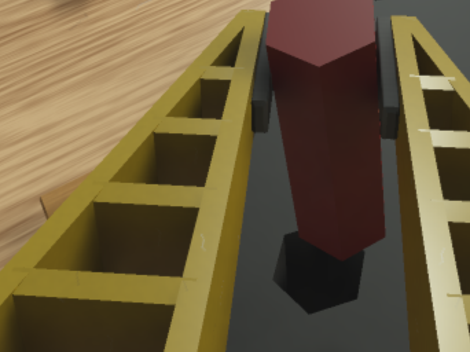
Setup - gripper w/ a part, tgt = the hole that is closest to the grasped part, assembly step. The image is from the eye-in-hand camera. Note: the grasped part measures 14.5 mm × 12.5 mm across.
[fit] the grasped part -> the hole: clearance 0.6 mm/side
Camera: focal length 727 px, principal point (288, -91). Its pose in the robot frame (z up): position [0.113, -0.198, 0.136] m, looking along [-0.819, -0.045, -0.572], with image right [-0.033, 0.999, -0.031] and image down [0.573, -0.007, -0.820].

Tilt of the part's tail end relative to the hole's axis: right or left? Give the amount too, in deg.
Left, 4°
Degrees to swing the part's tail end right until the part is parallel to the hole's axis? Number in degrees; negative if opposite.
4
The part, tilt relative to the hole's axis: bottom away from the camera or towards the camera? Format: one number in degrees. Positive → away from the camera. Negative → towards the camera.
0
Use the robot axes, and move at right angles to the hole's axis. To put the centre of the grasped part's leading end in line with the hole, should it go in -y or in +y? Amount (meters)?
-y, 0.0035 m
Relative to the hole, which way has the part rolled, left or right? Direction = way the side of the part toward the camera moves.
Right
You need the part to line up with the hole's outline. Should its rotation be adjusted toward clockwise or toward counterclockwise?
It should be adjusted toward clockwise.
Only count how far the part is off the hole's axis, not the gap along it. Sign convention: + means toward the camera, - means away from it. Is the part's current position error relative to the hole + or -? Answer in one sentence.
The error is +.
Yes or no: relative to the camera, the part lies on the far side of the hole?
No
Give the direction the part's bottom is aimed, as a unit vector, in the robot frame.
[0.00, 0.07, -1.00]
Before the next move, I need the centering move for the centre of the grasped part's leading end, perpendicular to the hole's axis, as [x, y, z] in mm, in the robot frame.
[-0.9, -3.5, 0.0]
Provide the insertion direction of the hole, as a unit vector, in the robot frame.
[0.00, 0.00, -1.00]
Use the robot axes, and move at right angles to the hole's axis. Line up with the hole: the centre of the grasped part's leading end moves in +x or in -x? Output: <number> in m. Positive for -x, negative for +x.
0.0009
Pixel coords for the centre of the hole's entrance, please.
(319, 265)
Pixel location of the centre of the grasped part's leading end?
(342, 214)
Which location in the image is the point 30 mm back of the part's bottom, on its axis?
(326, 77)
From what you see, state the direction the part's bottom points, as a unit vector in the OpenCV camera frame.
[0.11, 0.81, 0.57]
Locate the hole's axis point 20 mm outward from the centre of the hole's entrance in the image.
(318, 192)
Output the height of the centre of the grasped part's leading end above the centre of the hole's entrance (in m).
0.0160 m
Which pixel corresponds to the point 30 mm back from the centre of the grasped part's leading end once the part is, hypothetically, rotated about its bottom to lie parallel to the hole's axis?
(344, 75)
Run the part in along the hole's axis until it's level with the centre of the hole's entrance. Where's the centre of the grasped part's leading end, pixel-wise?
(341, 271)
